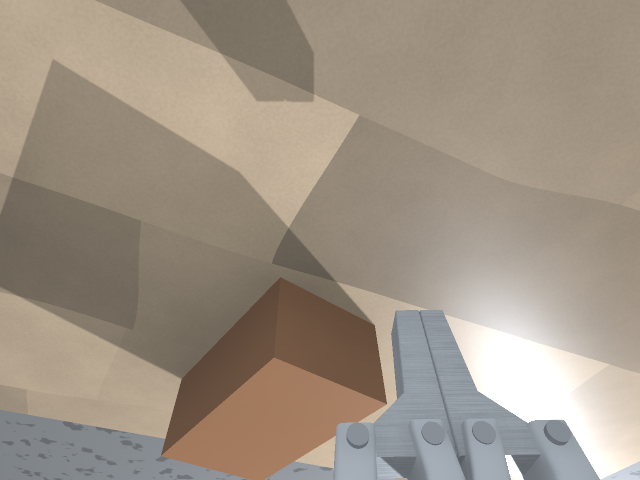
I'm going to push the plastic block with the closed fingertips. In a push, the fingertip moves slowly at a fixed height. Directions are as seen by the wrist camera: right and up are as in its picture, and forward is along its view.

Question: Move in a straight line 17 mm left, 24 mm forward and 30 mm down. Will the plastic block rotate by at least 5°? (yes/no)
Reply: yes

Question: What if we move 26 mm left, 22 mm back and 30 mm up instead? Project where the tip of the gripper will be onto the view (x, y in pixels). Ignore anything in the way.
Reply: (323, 209)

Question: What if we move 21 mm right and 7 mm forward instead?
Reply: (482, 317)
